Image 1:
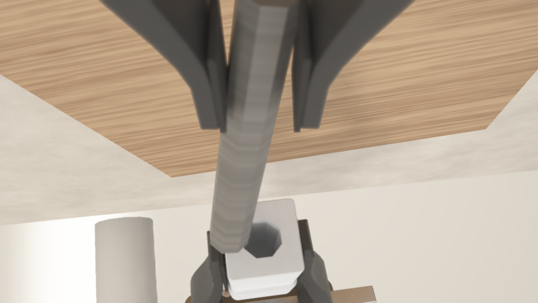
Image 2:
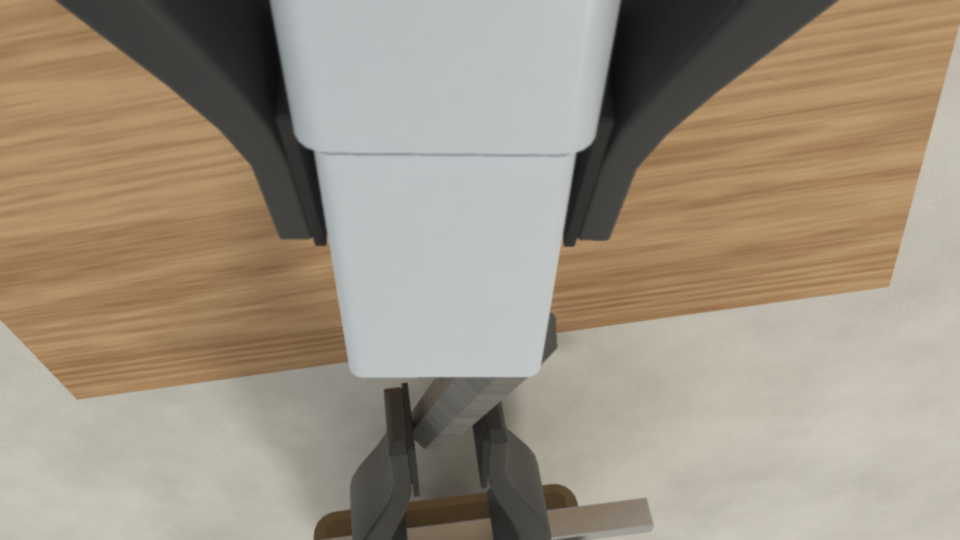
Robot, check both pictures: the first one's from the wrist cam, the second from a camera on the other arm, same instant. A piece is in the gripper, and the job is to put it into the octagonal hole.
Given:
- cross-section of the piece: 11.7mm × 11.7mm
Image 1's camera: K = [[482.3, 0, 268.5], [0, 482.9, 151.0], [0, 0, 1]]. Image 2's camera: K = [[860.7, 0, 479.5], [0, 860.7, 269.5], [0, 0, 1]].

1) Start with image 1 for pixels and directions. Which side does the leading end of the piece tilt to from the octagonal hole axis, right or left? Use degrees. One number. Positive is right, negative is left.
-6

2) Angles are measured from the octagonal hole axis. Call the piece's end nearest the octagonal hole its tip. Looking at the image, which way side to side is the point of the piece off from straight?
Left

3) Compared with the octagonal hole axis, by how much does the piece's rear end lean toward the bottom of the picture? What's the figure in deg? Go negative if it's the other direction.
-20

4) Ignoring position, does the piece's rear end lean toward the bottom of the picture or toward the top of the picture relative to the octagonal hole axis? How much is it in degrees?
20 degrees up

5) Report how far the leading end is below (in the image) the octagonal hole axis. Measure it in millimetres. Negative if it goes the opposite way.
1.0

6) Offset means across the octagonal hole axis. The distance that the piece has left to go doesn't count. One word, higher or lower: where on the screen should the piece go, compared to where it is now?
higher

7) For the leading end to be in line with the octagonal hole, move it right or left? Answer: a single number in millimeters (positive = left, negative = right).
-10.7

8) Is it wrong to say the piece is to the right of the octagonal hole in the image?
Yes
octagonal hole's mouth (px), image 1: [262, 238]
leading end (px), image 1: [228, 236]
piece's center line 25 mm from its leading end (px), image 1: [236, 189]
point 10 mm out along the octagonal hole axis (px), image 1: [262, 232]
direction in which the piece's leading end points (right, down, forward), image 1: [-0.15, 0.65, 0.75]
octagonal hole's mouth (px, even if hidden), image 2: [445, 300]
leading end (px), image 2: [518, 331]
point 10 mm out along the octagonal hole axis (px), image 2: [445, 340]
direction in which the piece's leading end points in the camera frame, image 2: [0.19, -0.33, -0.93]
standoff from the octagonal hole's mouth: 8.0 mm
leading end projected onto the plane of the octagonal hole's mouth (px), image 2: [522, 299]
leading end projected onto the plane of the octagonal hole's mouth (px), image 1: [229, 241]
